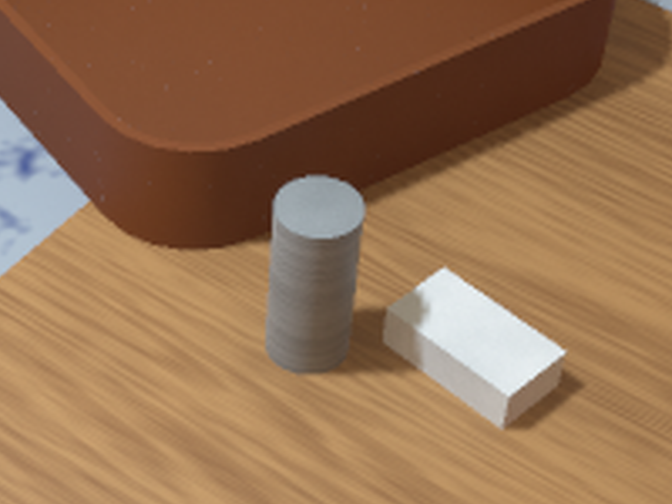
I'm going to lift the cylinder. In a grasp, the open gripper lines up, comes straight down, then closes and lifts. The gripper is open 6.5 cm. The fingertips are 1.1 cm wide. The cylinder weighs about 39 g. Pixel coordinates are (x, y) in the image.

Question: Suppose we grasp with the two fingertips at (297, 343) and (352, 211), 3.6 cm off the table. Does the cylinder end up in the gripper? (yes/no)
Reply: yes
